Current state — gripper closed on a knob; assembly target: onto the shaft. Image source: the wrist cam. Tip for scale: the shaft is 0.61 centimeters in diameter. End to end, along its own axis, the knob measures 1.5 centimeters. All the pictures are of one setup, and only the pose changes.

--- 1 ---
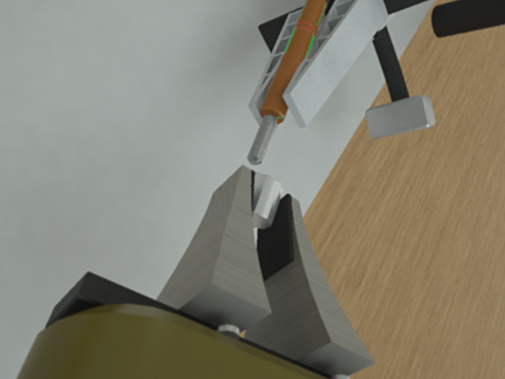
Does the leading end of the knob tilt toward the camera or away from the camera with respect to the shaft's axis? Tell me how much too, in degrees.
0°
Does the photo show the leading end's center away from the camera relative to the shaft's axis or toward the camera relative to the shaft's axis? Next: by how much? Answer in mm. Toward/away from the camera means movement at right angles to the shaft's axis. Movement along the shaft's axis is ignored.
toward, 3.8 mm
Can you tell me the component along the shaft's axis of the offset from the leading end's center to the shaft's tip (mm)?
8.4 mm

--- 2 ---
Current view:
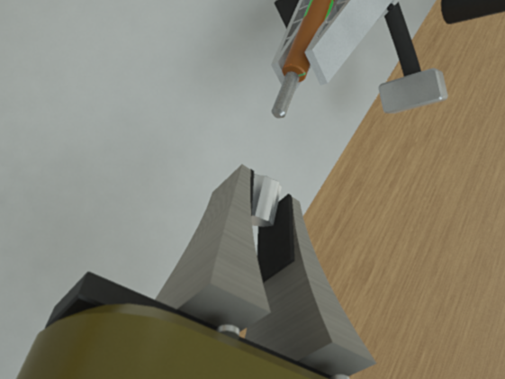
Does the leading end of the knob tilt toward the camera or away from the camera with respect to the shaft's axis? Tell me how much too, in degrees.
toward, 7°
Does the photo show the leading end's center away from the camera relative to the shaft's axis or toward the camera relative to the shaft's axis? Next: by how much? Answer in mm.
toward, 1.1 mm
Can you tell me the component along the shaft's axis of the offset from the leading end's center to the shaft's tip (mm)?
30.8 mm

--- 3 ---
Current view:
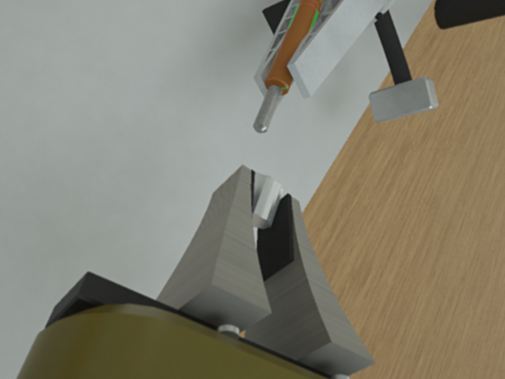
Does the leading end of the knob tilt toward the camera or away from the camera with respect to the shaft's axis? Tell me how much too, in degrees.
toward, 2°
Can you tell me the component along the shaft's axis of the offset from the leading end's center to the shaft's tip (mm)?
21.4 mm

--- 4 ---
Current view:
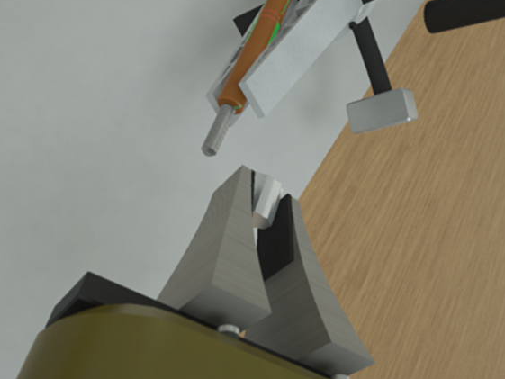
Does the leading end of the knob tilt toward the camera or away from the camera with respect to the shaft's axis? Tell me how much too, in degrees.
away, 1°
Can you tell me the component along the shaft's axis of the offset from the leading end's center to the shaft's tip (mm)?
2.6 mm

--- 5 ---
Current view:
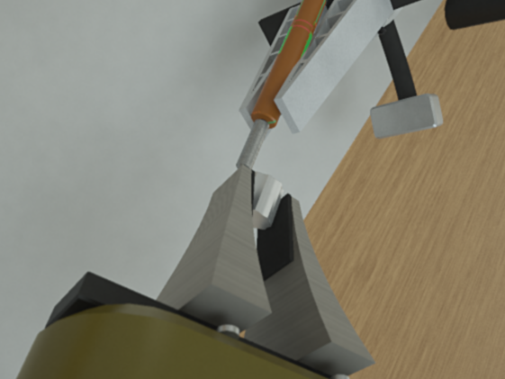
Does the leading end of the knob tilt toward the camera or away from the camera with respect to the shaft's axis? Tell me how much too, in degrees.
away, 5°
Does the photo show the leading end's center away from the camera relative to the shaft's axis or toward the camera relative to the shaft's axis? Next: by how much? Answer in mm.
away, 1.2 mm
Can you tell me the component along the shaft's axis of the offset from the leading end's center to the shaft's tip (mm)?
0.8 mm

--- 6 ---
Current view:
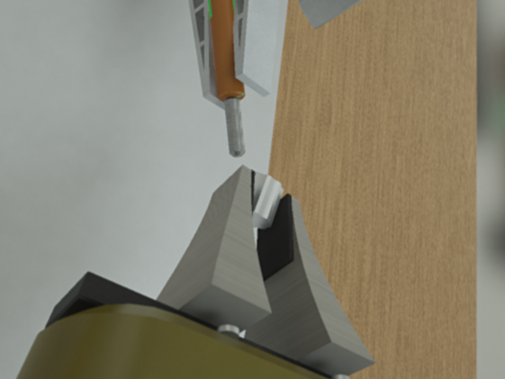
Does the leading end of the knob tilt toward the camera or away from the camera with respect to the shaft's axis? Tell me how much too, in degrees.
away, 20°
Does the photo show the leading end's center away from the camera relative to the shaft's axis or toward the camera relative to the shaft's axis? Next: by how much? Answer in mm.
toward, 1.0 mm
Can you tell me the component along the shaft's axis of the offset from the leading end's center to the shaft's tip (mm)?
11.3 mm

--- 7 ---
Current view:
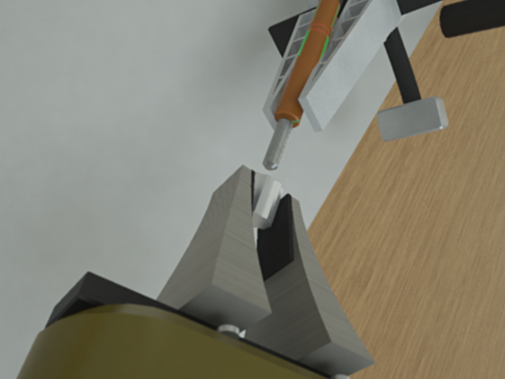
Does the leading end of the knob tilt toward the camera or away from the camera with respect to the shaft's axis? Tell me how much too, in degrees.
0°
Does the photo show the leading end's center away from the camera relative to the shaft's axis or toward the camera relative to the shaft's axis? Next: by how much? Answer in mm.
0.0 mm
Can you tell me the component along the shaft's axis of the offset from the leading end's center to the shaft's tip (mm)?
6.6 mm

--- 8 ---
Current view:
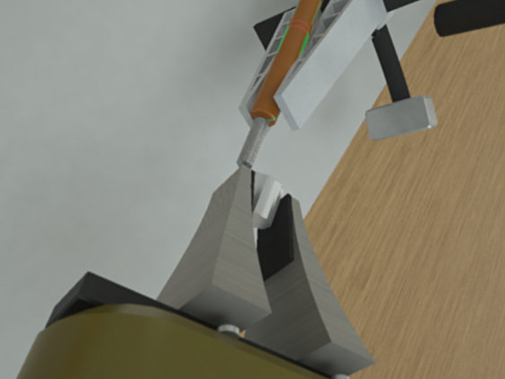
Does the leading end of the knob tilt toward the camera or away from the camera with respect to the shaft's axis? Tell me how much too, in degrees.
0°
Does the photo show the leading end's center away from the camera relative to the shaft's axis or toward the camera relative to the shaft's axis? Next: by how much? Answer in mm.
away, 1.8 mm
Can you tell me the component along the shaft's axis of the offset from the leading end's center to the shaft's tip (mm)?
1.9 mm
